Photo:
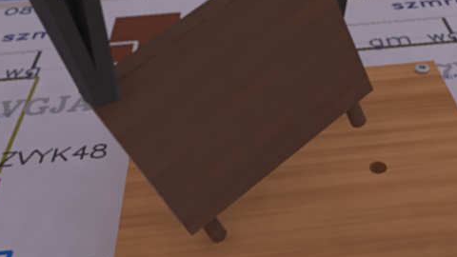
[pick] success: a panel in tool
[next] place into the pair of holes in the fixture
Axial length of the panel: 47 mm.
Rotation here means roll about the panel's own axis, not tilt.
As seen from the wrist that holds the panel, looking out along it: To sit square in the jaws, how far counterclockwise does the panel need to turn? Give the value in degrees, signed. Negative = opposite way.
11.3

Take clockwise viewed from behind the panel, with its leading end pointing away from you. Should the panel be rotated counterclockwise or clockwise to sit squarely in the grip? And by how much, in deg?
11.3° counterclockwise
